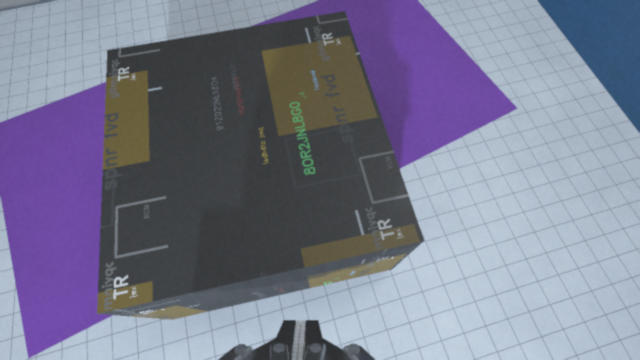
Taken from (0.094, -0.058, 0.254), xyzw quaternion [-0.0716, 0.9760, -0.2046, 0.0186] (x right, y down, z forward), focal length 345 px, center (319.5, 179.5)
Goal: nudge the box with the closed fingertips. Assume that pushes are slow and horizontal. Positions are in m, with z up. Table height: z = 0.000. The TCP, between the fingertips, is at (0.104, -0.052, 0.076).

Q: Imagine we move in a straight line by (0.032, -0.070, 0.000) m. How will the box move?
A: It slides along with almost no turn.
